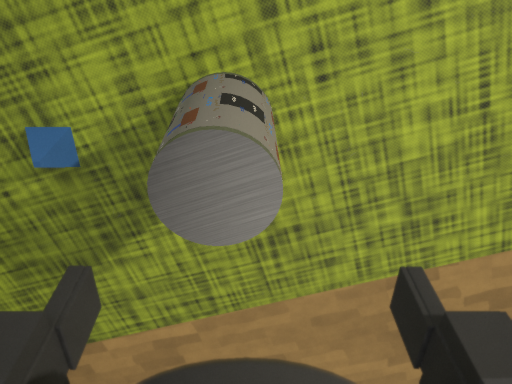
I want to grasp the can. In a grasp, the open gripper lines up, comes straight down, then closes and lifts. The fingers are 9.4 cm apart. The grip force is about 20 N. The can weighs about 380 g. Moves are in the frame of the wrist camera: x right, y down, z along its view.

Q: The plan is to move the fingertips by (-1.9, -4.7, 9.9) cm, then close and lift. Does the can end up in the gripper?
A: Yes.
